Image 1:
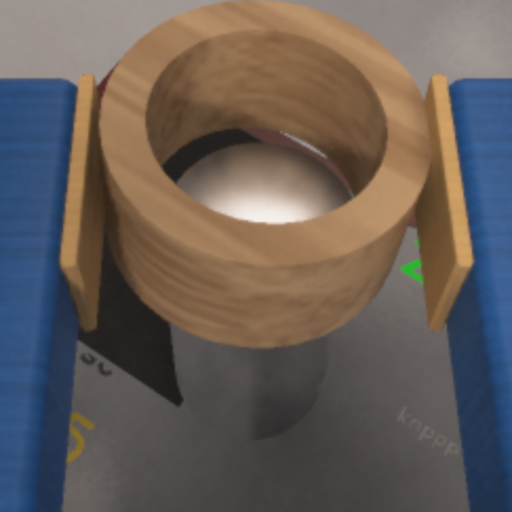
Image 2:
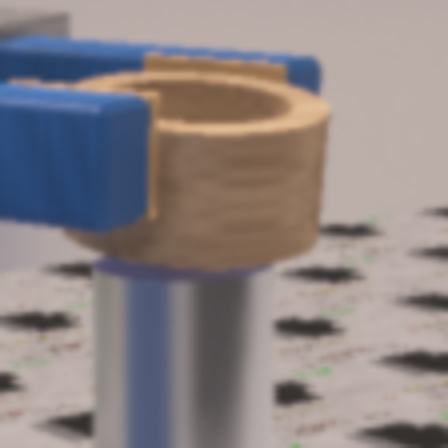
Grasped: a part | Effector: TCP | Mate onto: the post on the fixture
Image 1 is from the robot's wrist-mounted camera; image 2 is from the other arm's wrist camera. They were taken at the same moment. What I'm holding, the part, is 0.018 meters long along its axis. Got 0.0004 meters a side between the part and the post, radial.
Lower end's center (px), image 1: (252, 212)
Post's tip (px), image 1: (260, 229)
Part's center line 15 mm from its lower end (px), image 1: (264, 137)
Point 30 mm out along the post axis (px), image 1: (271, 97)
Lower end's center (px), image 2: (187, 231)
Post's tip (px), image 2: (182, 263)
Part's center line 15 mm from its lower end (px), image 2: (195, 125)
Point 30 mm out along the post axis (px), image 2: (182, 44)
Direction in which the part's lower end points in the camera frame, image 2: [-0.02, 0.94, 0.35]
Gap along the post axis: 0.4 cm
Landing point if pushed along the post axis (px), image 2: (188, 261)
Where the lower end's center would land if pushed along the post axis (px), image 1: (251, 228)

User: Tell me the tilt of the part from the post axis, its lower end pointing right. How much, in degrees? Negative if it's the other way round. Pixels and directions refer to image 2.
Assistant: -4

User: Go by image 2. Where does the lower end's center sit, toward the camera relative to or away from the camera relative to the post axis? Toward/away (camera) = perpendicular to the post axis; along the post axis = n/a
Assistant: Away

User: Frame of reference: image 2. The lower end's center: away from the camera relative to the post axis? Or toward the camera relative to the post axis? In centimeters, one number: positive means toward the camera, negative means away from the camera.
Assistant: -0.1

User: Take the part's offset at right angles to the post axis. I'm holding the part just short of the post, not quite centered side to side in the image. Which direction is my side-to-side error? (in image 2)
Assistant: Rightward.

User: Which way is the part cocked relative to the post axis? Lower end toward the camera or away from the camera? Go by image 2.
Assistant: Away
